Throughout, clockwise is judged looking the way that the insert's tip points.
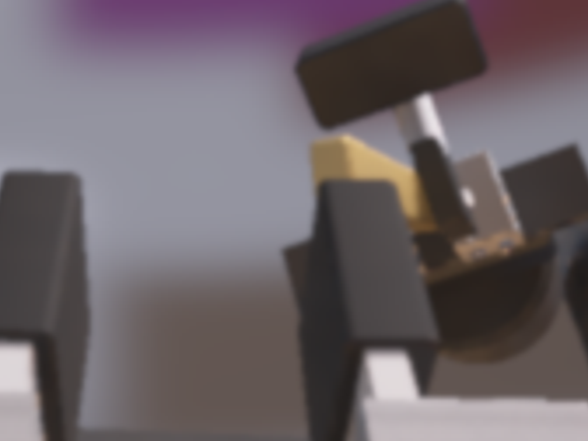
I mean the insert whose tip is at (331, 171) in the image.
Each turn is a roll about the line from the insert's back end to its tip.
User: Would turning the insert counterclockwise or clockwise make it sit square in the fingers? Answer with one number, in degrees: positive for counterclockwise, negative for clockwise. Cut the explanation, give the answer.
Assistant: -12
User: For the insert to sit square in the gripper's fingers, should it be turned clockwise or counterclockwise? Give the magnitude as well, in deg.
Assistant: Clockwise, 12 degrees
